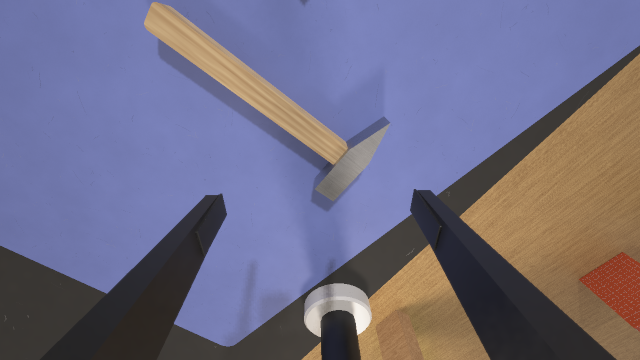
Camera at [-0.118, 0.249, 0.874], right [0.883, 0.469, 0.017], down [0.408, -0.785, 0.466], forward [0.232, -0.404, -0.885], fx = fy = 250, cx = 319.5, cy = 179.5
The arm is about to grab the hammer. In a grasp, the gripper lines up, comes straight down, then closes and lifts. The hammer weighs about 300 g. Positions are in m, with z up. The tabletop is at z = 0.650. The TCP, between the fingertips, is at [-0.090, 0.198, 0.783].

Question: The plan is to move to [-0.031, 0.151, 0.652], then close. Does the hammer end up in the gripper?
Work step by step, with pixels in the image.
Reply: Open fingertips: [306, 190] and [384, 188]
Their height above the table: 0.002 m
Way in: clear.
The fingers overlap it by 0.020 m from their tips.
They meet a corner or a slope.
That's too steep for friction to hold.
Answer: No.
